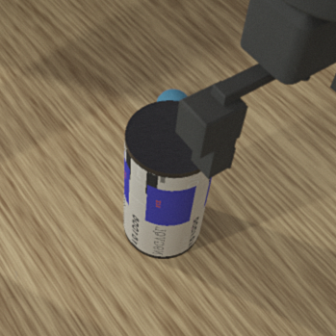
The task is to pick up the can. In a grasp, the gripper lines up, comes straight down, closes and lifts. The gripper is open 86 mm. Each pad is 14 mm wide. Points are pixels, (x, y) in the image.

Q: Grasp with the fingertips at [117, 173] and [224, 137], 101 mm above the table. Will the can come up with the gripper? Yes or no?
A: Yes
